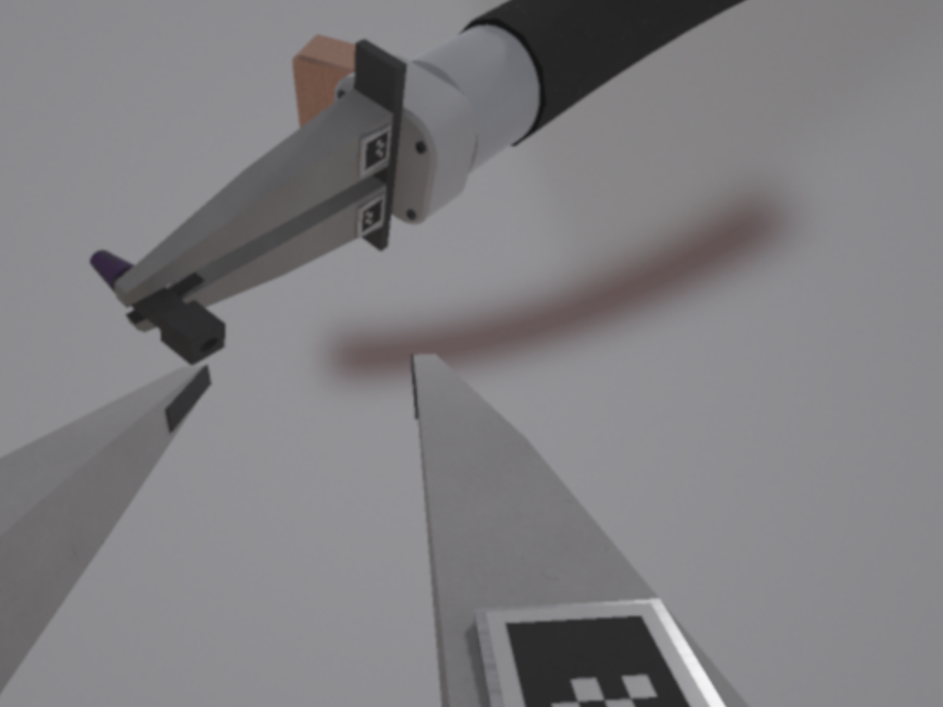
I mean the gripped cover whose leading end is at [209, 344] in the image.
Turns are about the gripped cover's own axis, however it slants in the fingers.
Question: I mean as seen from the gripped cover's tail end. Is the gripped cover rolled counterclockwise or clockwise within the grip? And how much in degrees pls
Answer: Counterclockwise, 14°
